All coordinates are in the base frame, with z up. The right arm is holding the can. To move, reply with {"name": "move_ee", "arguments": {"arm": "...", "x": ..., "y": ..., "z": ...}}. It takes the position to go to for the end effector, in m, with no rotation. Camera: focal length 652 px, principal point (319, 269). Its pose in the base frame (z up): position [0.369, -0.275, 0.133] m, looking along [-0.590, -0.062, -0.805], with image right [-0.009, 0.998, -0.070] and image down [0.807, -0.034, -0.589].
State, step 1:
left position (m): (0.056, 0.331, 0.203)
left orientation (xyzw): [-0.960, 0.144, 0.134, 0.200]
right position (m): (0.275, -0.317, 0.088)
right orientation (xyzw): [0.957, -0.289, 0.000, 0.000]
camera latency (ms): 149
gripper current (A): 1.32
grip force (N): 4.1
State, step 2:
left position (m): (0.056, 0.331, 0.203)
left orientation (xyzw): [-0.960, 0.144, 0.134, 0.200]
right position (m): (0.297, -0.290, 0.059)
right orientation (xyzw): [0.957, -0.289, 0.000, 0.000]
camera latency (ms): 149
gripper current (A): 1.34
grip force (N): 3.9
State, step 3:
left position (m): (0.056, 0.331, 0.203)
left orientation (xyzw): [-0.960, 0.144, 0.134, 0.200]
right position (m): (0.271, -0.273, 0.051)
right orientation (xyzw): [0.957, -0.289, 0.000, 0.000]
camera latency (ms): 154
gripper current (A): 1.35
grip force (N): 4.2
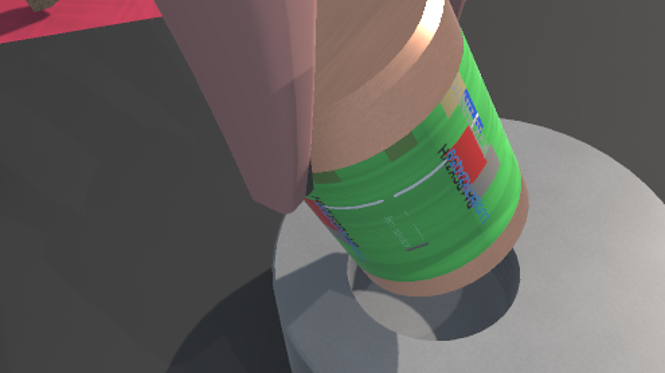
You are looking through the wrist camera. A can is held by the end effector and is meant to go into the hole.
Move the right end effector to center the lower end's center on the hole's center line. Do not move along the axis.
{"name": "move_ee", "arguments": {"arm": "right", "x": 0.271, "y": -0.274, "z": 0.051}}
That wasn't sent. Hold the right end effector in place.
{"name": "move_ee", "arguments": {"arm": "right", "x": 0.271, "y": -0.273, "z": 0.051}}
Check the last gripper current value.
1.35 A
